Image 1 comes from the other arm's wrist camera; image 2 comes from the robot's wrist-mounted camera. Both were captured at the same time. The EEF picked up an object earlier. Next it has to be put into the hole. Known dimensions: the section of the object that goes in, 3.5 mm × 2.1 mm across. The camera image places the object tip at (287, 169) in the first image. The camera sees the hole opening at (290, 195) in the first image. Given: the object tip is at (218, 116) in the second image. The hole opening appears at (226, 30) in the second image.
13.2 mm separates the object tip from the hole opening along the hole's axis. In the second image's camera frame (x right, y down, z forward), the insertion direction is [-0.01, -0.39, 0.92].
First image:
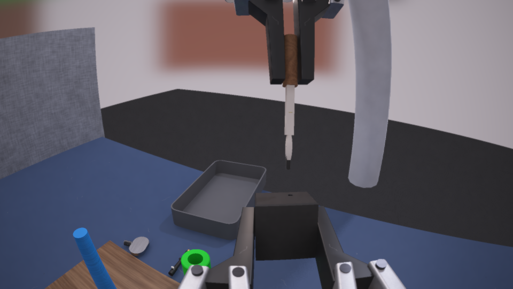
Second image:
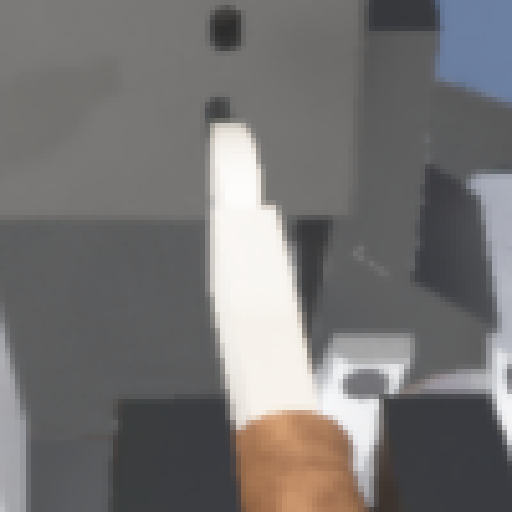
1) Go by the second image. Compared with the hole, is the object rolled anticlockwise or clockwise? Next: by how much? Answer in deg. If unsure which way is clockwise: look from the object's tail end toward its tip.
Unclear from this view: probably between 17° clockwise and 11° anticlockwise. A closer look or another angle would help.
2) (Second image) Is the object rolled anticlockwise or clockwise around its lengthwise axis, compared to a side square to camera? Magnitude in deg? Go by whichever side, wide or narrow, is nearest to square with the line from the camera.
Unclear from this view: somewhere between 22° clockwise and 6° anticlockwise. I'd look again from closer, or from another side.
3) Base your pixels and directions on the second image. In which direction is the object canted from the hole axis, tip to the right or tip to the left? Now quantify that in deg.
2° left
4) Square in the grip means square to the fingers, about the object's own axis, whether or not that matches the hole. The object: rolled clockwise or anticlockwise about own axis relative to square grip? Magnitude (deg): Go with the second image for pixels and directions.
Hard to tell from this view: somewhere between 19° clockwise and 10° anticlockwise. I'd look again from closer, or from another side.
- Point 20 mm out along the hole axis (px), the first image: (290, 155)
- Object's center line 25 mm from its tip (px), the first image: (289, 118)
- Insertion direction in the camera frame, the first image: [0.01, 1.00, 0.04]
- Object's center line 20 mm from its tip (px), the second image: (248, 273)
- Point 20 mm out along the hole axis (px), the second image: (244, 168)
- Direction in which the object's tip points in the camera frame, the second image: [-0.05, -0.39, 0.92]
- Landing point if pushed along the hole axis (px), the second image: (208, 28)
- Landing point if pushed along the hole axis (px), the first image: (287, 195)
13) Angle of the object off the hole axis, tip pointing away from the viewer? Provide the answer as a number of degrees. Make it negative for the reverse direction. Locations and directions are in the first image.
0
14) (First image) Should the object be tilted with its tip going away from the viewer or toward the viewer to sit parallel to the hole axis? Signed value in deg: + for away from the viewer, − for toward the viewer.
0
